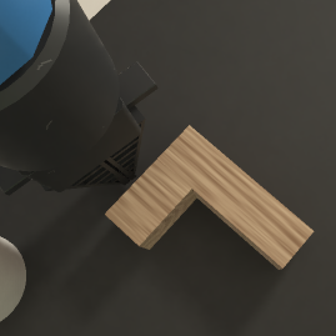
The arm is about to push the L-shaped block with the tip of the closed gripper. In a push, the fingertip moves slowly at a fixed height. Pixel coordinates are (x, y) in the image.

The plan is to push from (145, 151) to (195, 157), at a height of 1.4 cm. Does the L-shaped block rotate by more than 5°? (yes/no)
yes

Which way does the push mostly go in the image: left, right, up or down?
right
